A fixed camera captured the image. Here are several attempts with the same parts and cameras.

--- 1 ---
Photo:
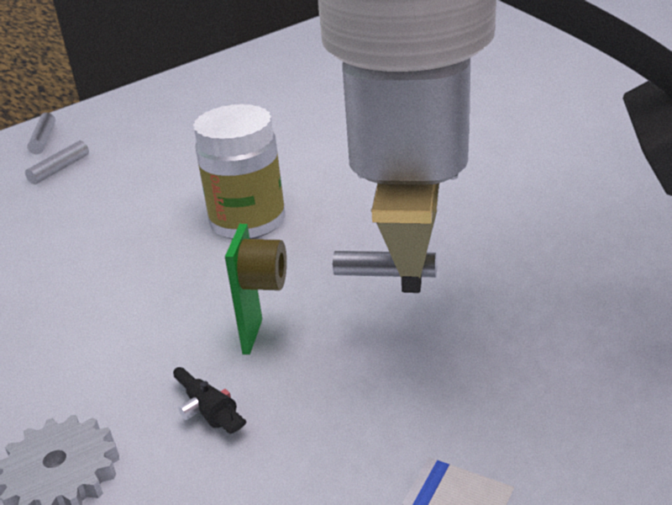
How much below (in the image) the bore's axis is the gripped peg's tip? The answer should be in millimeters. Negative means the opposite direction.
-1.9

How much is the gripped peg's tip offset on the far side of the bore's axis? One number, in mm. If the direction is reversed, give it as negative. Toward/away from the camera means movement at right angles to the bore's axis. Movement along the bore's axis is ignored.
5.8

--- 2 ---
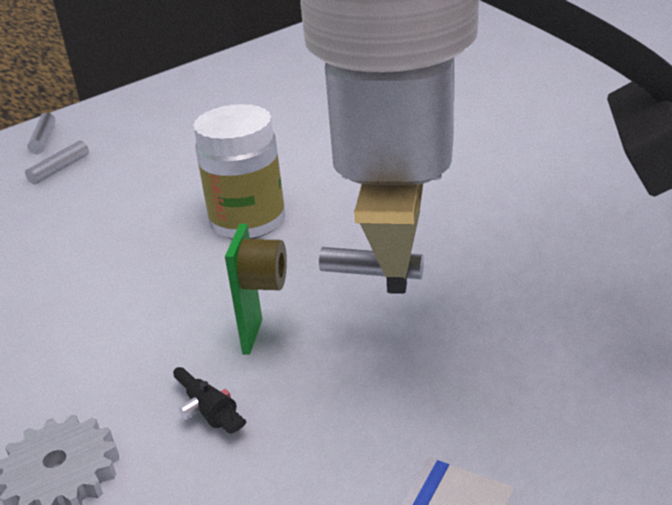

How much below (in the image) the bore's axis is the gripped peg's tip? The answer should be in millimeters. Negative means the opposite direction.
-3.7

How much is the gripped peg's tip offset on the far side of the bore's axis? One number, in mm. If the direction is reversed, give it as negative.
5.6

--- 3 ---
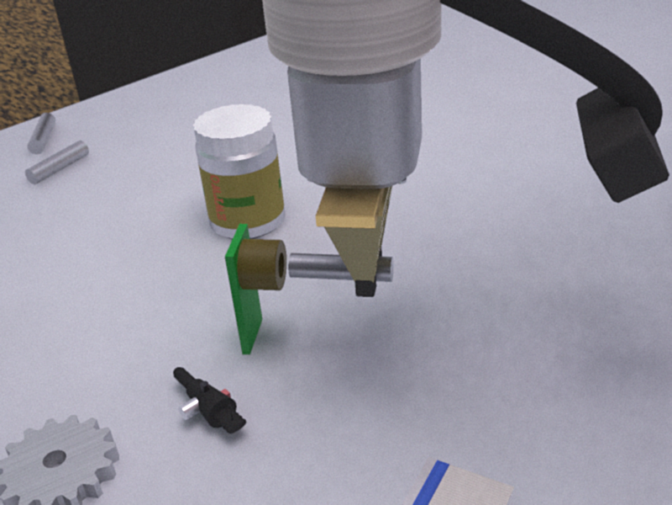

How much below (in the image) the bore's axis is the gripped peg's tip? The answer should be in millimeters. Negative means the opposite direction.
-0.2

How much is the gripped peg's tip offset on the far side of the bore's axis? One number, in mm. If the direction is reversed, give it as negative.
-0.1

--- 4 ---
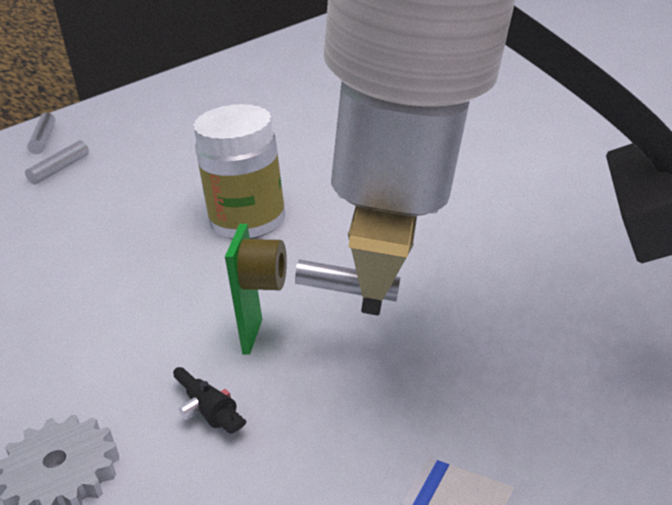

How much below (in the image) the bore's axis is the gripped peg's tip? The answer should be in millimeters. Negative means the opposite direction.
2.9

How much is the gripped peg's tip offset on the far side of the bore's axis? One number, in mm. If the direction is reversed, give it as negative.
-3.8
